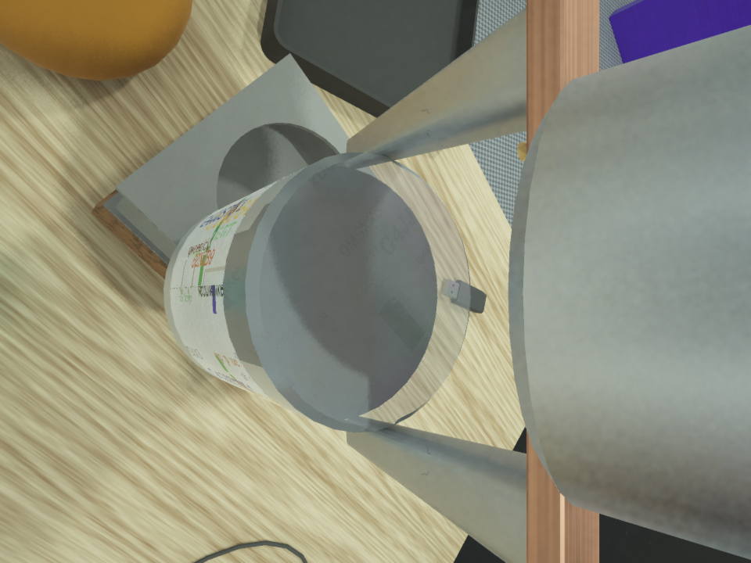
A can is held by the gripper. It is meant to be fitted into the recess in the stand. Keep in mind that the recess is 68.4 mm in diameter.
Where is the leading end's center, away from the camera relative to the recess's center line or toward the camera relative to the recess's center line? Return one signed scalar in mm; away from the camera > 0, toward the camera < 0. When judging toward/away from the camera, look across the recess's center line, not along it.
-33.1
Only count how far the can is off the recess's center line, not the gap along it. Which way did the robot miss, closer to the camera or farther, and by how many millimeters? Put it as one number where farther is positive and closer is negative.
-33.1 mm
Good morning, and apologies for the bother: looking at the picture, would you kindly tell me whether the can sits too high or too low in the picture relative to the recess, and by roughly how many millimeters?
Too low, by 31.1 mm
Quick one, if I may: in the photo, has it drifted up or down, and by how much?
Down, 31.1 mm
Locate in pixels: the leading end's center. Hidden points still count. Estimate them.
x=258, y=293
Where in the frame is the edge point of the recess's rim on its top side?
x=279, y=122
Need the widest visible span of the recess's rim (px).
165 px
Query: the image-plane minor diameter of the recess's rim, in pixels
140 px
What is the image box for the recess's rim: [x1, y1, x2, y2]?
[217, 123, 361, 283]
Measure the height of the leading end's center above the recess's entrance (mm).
17.0 mm
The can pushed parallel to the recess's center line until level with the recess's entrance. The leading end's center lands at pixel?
x=241, y=293
